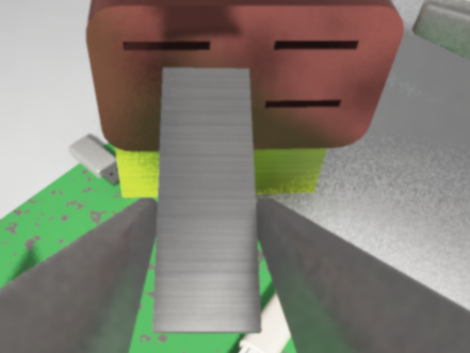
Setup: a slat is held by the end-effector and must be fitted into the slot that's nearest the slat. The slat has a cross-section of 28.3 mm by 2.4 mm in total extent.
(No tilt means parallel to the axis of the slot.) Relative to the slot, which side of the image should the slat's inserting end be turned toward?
Left
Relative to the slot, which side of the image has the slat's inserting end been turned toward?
Right
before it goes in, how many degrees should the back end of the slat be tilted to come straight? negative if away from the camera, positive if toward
+14.5°
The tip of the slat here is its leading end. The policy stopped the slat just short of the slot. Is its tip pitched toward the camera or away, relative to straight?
Its tip is pitched toward the camera.
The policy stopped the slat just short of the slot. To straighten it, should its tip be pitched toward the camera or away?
Its tip should be pitched away from the camera.
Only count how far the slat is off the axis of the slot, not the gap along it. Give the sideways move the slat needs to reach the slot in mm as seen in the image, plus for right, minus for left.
-12.6 mm
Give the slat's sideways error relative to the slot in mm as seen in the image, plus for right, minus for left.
+12.6 mm
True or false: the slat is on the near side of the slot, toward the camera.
False
